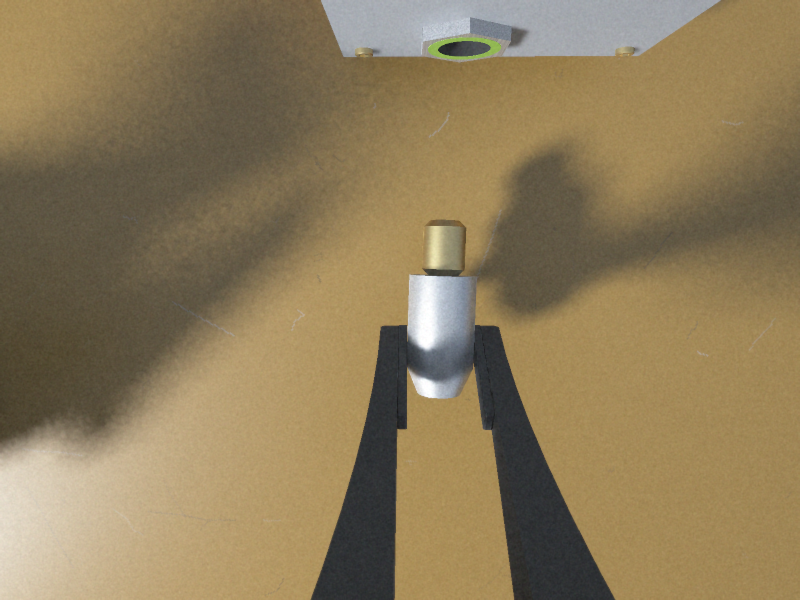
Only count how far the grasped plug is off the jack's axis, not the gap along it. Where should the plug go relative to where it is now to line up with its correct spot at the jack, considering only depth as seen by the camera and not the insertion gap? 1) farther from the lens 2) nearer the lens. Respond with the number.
2
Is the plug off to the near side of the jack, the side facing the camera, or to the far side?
far
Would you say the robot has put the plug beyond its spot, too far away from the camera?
Yes
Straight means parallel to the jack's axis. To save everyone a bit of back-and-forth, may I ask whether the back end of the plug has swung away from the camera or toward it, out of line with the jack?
Toward
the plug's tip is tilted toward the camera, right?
no
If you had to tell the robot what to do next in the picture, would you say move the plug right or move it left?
I'd say move it right.
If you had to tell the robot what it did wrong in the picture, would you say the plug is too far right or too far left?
I'd say it's too far left.
